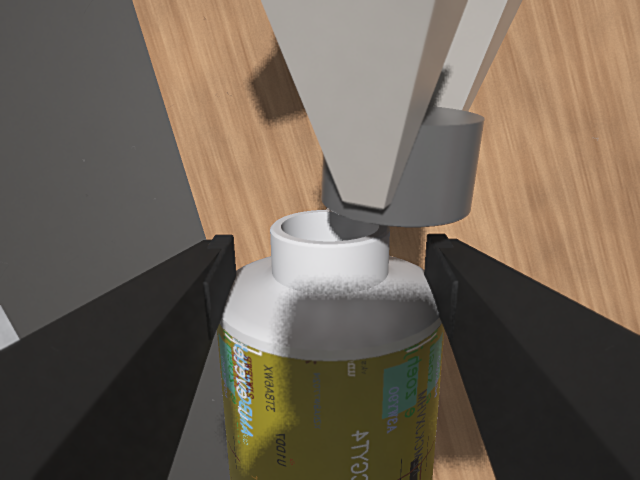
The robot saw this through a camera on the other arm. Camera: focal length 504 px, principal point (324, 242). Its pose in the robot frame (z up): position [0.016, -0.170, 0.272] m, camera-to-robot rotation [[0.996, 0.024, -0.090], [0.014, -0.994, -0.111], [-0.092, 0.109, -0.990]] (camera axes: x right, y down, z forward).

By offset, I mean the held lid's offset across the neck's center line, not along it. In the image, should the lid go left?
Yes
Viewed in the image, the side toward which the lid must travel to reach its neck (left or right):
Left
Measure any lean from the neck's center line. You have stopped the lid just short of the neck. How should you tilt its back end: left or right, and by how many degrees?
Left, 2.6°
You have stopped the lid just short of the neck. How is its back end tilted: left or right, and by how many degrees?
Right, 2.6°
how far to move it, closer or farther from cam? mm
farther, 8 mm
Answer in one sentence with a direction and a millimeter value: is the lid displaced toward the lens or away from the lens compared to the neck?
It is displaced 8 mm toward the lens.
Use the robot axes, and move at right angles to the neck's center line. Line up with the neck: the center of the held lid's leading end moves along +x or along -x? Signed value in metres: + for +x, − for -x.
-0.018
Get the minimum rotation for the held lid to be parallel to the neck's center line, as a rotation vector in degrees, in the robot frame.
[-2, -1, 3]
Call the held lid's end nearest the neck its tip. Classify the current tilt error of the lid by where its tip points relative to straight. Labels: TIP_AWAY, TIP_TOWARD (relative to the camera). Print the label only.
TIP_AWAY
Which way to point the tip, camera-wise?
Toward the camera.
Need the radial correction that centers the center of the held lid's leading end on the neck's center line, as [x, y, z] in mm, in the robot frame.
[-18.2, 1.8, -7.6]
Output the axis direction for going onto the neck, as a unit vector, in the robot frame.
[0.00, -0.97, -0.23]
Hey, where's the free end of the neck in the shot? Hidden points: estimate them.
(329, 225)
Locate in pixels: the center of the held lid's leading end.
(394, 202)
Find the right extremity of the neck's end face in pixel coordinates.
(387, 226)
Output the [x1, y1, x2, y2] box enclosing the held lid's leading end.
[321, 182, 469, 227]
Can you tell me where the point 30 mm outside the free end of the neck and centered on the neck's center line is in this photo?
(329, 120)
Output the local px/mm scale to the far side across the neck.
1.0
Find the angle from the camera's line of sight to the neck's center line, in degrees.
72.5°
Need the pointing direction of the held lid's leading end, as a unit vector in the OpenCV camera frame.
[-0.04, 0.93, 0.37]
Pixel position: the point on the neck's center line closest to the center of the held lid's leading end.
(329, 194)
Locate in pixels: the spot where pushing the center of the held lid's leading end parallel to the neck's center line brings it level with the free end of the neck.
(393, 235)
